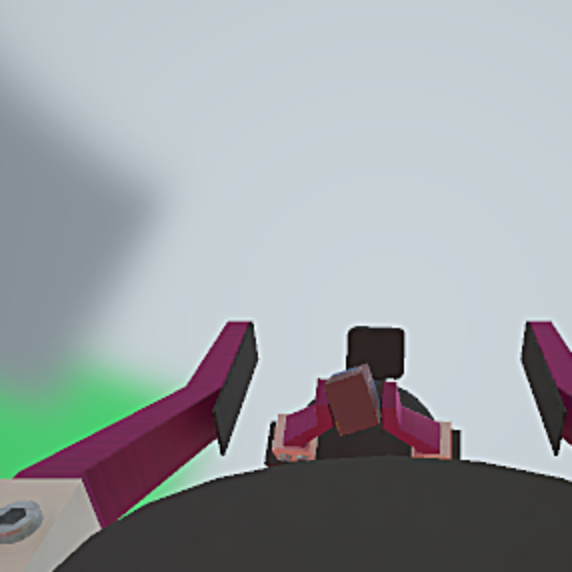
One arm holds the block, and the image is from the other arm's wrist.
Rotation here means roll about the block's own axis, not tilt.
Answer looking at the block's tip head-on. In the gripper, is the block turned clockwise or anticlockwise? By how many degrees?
Anticlockwise, 20 deg
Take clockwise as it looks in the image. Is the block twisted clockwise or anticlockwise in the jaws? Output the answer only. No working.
Anticlockwise
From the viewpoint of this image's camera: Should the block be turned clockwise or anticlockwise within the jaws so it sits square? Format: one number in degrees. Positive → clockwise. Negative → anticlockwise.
20
